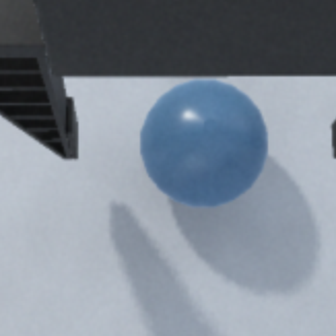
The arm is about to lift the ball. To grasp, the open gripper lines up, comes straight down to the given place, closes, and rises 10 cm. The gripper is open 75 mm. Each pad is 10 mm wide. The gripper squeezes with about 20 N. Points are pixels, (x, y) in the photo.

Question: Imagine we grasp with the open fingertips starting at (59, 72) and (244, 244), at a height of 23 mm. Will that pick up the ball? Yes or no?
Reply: No
